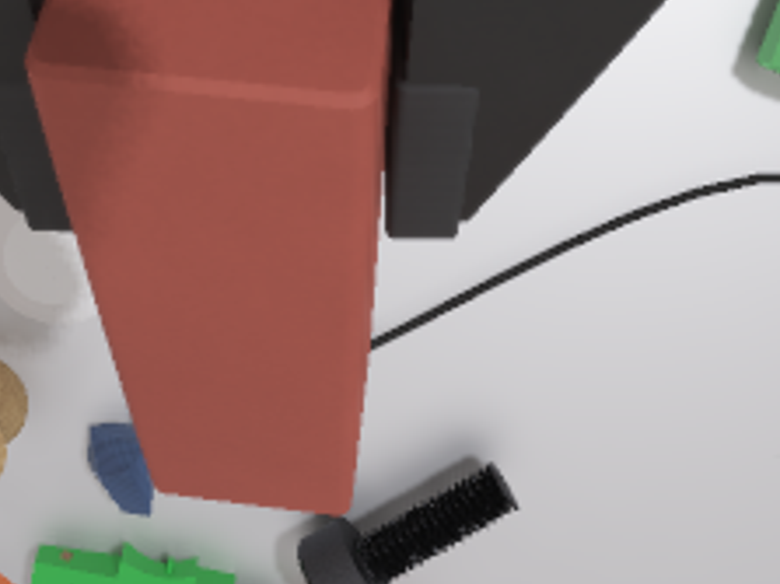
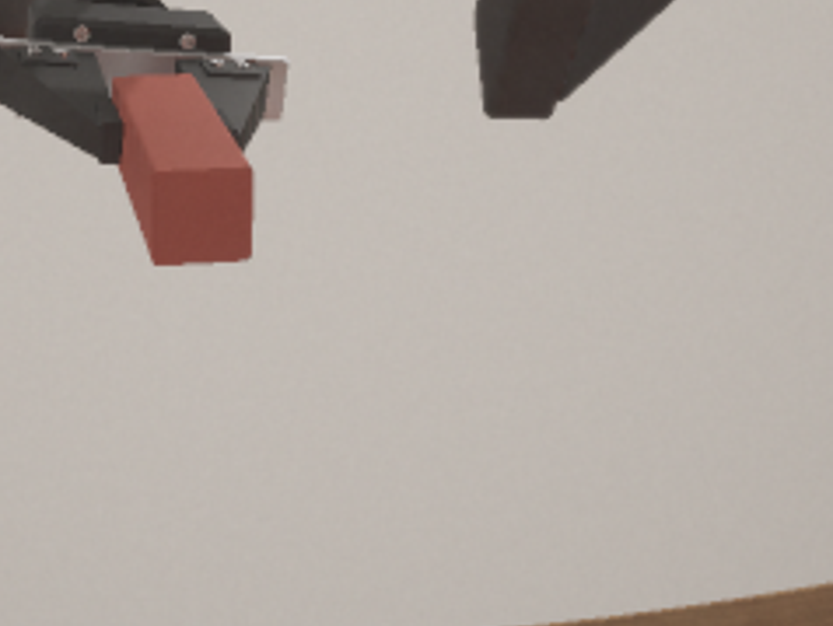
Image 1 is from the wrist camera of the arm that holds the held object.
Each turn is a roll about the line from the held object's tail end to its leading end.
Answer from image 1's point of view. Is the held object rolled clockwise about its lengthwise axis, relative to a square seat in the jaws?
Yes

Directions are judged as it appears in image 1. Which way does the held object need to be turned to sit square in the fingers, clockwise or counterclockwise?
Counterclockwise

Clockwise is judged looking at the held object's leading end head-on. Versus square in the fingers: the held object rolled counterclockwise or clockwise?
Counterclockwise
